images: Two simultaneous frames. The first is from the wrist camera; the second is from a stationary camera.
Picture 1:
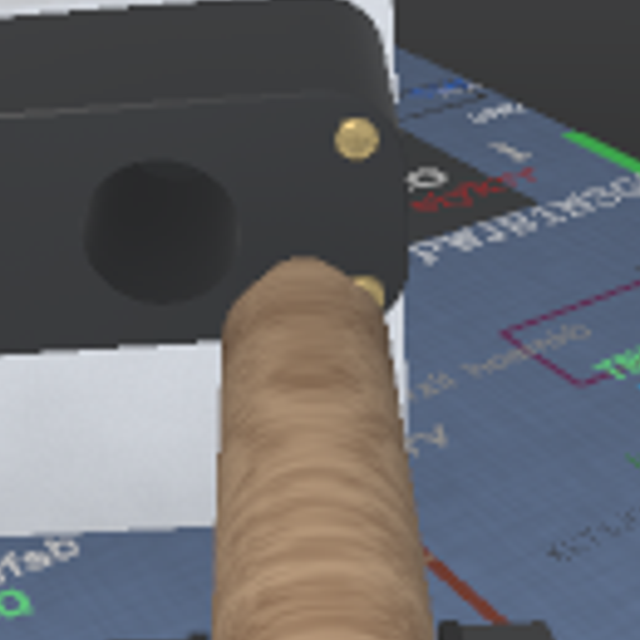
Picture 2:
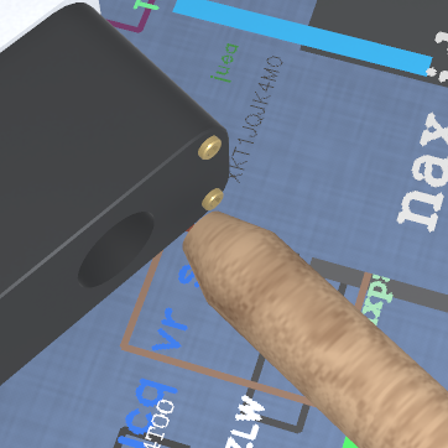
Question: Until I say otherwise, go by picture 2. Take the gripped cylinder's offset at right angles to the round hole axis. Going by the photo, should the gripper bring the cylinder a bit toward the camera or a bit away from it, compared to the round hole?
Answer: A bit toward the camera, 10.6 mm.

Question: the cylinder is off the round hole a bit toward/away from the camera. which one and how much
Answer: away, 10.6 mm

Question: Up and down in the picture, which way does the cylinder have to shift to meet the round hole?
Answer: Down
